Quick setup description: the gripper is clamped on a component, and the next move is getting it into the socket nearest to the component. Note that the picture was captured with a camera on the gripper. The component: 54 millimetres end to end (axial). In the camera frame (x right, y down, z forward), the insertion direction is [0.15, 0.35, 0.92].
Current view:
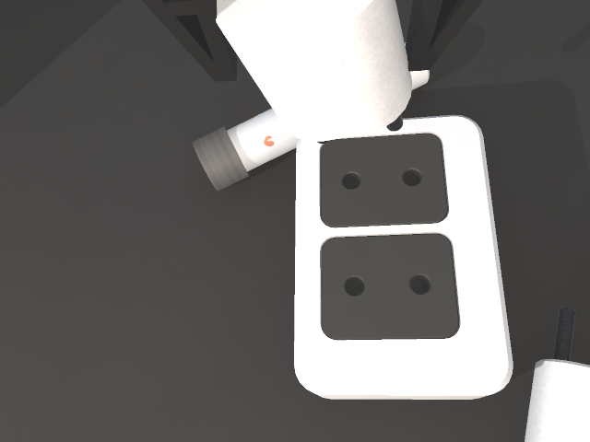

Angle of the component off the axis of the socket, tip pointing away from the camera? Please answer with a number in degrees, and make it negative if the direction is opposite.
0
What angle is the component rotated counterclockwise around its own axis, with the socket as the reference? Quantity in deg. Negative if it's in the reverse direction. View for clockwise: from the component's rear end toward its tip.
1
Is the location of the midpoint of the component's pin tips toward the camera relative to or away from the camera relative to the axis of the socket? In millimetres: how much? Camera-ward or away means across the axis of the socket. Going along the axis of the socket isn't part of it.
Toward, 0.7 mm
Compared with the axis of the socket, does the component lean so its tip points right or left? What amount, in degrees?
Right, 9 degrees
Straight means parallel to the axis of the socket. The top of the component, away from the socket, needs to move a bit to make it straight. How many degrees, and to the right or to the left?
9° to the right
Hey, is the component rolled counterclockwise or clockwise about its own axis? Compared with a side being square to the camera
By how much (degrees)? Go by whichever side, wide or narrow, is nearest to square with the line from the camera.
Clockwise, 16 degrees
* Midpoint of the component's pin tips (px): [358, 131]
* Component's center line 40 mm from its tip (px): [316, 31]
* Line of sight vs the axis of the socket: 25 degrees
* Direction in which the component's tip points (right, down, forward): [0.31, 0.35, 0.88]
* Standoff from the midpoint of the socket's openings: 31.6 mm
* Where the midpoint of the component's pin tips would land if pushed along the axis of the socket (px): [362, 181]
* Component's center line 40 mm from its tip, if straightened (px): [349, 26]
